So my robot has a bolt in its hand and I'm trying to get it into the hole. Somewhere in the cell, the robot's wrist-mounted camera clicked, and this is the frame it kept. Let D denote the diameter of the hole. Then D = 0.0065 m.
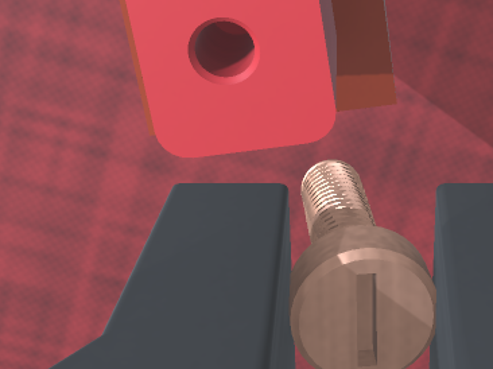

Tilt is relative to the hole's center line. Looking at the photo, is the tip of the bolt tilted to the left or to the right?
To the left.

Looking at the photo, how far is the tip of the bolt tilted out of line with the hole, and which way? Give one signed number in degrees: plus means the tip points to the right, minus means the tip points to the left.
-6°

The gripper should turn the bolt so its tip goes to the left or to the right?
So the tip goes to the right.

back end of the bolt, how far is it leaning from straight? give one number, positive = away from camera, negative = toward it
-5°

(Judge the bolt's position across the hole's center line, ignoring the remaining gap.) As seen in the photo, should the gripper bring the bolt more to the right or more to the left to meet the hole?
It should bring it more to the left.

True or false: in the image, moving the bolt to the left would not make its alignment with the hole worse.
True

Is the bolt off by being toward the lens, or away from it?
Away from the lens, 6.4 mm.

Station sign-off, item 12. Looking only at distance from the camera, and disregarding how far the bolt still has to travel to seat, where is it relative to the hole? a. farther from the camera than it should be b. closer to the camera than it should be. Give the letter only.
a

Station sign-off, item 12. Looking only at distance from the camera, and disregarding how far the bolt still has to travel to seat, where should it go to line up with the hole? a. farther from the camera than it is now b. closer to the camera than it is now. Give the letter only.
b
